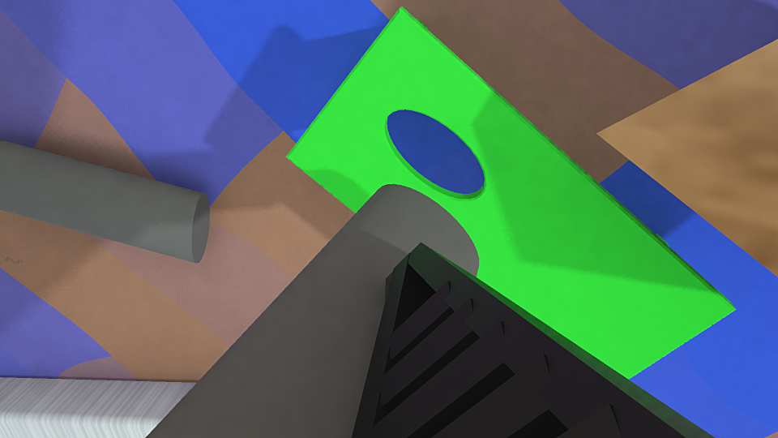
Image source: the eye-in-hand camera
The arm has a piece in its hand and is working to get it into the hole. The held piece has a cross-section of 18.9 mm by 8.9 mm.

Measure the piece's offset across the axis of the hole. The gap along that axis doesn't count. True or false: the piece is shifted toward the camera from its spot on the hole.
False
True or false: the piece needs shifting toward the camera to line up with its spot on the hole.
True
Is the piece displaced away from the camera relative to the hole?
Yes
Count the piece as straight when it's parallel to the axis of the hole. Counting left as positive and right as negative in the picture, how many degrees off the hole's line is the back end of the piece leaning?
5°
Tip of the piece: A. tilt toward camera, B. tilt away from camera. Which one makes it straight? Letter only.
A
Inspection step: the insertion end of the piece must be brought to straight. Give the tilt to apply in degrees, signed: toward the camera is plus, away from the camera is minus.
4°
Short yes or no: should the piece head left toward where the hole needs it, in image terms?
Yes
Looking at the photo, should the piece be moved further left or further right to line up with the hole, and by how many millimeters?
Further left, 1.9 mm
